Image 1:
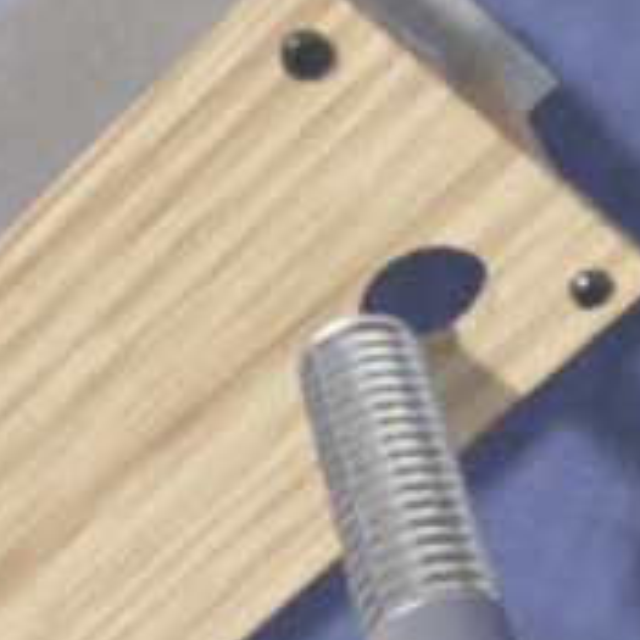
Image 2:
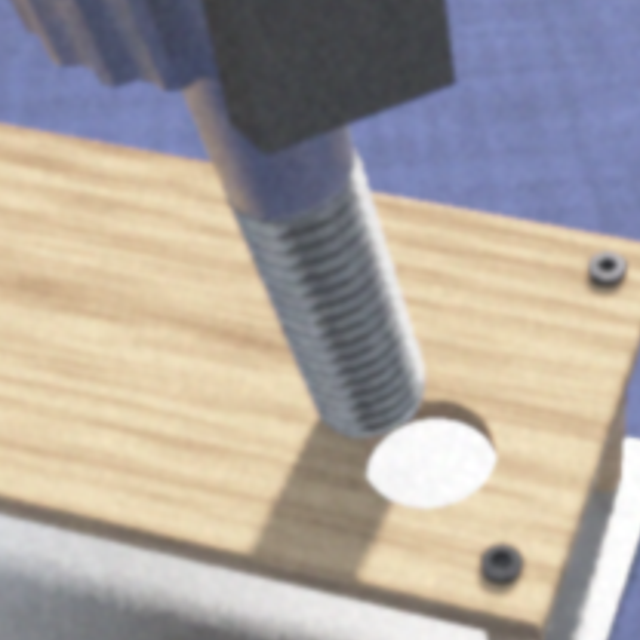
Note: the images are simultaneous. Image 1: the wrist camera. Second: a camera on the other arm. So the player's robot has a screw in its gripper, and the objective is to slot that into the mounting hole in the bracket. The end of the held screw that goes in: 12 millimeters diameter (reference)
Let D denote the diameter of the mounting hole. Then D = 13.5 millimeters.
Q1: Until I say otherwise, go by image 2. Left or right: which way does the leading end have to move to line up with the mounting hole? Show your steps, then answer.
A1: Leading end at (370, 393), mounting hole at (429, 451)
Gap along the axis ≈ 3.3 mm
Pushed straight in, it lands at (374, 412)
Its miss has a component of 46.9 px left
Scale that way ≈ 9.72 px/mm
Offset = 46.9 / 9.72 = 4.8 mm
Final answer: Right
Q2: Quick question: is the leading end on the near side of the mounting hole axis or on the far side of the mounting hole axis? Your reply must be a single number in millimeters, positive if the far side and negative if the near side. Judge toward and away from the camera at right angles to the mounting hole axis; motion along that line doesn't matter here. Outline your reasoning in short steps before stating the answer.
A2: Image 2: leading end at (370, 393), mounting hole at (429, 451)
Image 1: leading end at (359, 357), mounting hole at (428, 304)
Let g be the gap along the axis, d the offset away from image 2's camera, and s the offset to the right in image 2
s ≈ -4.8 mm
In image 2 it looks 6.8 mm out along the axis: 0.59 g + 0.81 d + 0.02 s = 6.8
In image 1 it looks 2.2 mm out along the axis: 0.64 g - 0.47 d - 0.61 s = 2.2
Solving: g = 3.3 mm, d = 6.1 mm
Final answer: 6.1
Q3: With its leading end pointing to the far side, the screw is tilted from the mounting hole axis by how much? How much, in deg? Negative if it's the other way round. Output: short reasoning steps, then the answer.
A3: If it were straight, the screw would be seen about 39° from end-on
It's seen about 38° from end-on
Its back end leans 39 - 38 = 1° to the near side, so its leading end points to the far side
Final answer: 1
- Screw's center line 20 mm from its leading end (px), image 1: (405, 520)
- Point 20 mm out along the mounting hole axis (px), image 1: (485, 443)
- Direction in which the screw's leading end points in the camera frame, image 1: [-0.27, -0.69, 0.67]
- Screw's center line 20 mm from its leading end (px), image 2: (323, 264)
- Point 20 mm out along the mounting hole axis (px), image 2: (408, 323)
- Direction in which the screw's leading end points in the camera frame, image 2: [0.16, 0.46, 0.88]
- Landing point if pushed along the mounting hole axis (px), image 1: (351, 336)
